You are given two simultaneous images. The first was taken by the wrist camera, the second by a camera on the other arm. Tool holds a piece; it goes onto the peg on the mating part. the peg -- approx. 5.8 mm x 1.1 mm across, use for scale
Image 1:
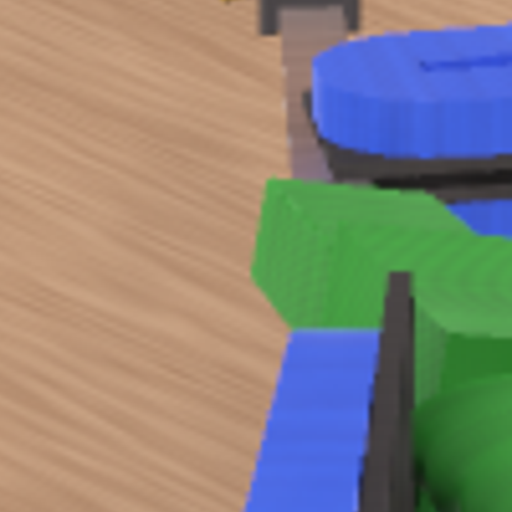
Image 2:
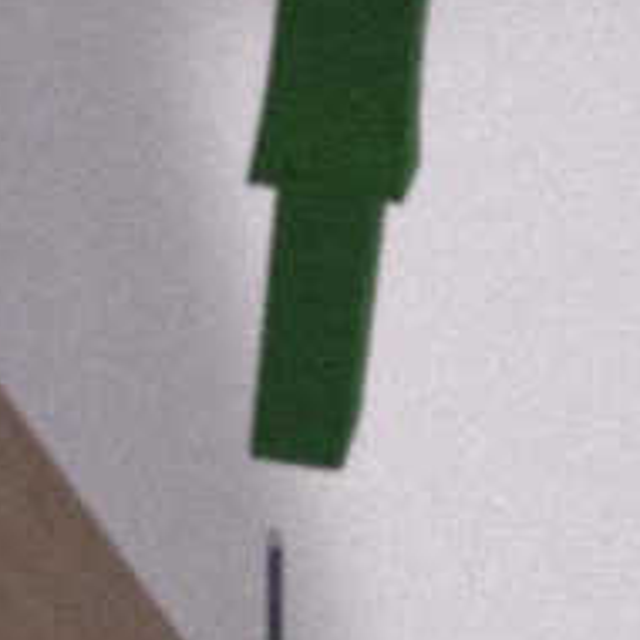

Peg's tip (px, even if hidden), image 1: (336, 231)
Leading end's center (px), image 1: (342, 236)
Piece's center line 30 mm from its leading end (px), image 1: (470, 370)
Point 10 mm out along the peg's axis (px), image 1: (342, 283)
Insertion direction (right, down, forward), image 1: [-0.11, -0.16, 0.98]
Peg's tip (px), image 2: (274, 537)
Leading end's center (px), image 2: (306, 438)
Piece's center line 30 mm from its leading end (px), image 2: (350, 40)
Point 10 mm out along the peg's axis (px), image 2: (274, 407)
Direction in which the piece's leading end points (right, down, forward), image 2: [-0.09, 0.95, 0.31]
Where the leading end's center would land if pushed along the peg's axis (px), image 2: (306, 538)
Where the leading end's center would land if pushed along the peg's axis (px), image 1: (337, 198)

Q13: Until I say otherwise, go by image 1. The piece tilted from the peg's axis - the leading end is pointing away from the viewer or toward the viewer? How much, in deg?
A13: Away, 4°

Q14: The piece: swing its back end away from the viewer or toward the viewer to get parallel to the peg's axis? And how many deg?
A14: Away, 4°

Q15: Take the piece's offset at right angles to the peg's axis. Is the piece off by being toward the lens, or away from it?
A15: Toward the lens, 2 mm.

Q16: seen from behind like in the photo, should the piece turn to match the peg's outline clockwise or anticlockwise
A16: anticlockwise

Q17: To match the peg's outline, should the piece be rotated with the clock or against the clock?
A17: against
